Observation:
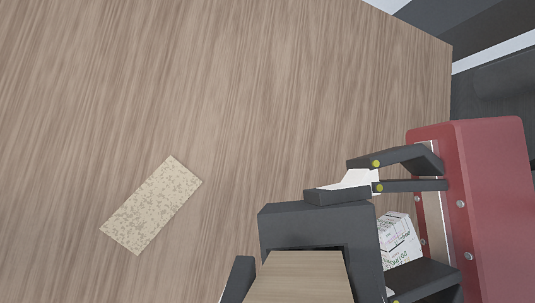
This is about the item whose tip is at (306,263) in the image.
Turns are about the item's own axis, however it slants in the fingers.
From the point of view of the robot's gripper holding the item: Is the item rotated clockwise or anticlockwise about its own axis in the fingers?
Anticlockwise
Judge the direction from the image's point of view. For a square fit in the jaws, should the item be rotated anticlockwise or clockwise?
Clockwise
